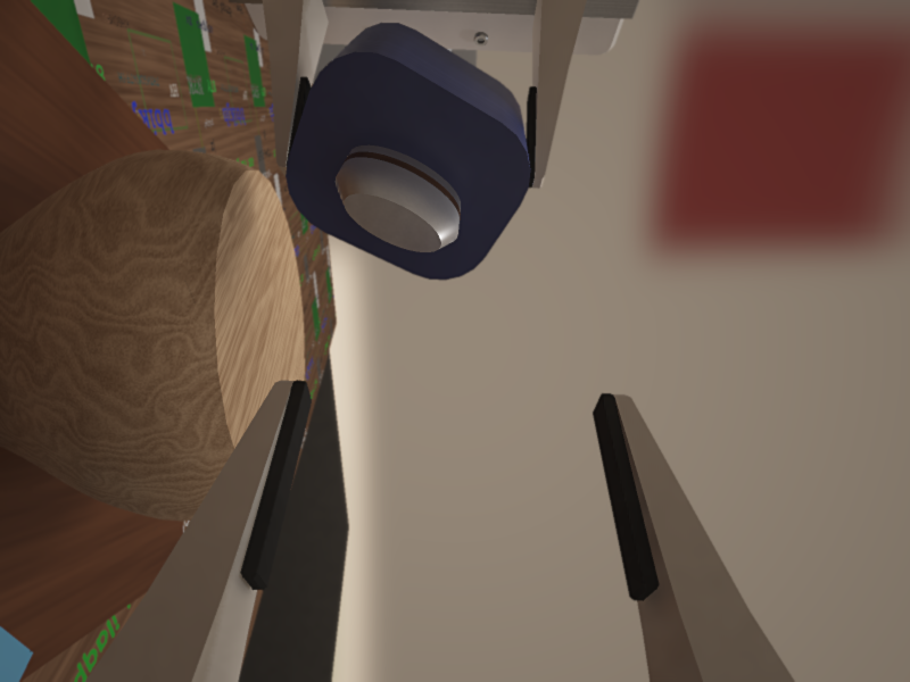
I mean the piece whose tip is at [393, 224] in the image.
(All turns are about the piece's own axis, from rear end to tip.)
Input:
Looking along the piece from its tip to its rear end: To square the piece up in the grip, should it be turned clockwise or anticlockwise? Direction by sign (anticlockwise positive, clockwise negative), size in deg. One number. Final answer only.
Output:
26.6
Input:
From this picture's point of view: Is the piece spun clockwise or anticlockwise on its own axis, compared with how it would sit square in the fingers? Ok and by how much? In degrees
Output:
26.6° clockwise
